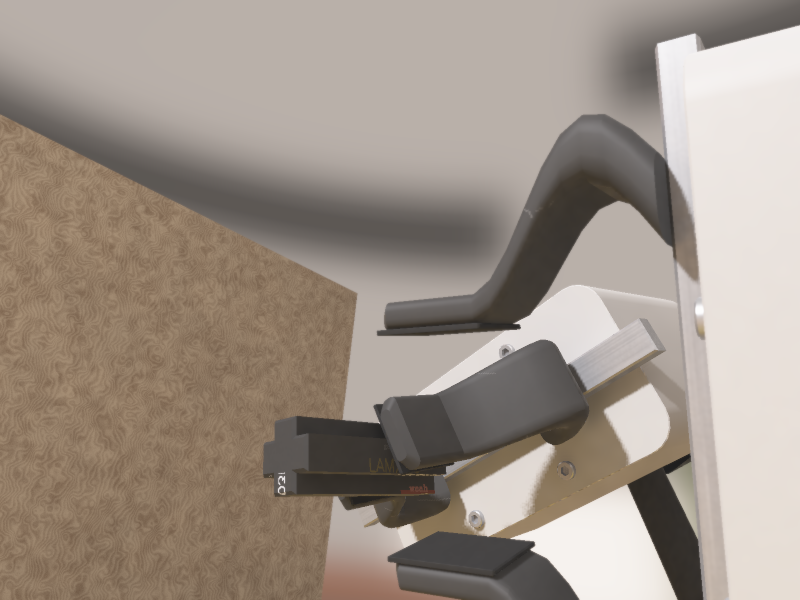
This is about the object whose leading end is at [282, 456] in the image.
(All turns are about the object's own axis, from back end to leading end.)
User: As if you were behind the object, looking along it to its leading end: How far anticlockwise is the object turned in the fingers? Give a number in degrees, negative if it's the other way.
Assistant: 19

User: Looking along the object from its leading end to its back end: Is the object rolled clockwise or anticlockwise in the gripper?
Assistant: clockwise

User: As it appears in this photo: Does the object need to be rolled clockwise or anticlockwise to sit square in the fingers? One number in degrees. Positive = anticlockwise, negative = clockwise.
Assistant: 19

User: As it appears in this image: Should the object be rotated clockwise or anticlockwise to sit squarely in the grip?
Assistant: anticlockwise
